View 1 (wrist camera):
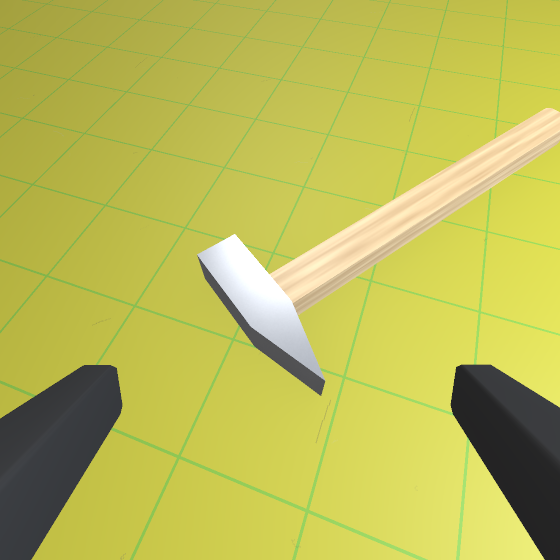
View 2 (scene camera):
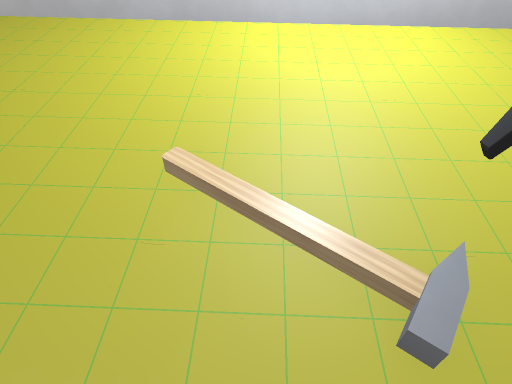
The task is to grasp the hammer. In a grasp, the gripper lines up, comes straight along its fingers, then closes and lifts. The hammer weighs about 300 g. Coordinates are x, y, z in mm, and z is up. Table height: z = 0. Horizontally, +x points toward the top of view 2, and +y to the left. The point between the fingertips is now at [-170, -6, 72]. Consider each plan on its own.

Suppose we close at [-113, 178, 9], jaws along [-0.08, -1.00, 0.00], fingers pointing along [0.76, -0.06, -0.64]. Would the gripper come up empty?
Yes

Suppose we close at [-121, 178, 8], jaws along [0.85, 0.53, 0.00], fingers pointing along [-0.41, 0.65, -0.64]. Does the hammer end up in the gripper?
No

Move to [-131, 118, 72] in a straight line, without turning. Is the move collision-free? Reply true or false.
true

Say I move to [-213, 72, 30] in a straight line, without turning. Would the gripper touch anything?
No

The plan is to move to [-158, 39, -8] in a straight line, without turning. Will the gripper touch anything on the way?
Yes.

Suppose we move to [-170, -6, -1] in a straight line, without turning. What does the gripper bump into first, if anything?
The table

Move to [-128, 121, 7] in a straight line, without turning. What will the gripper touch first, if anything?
The hammer
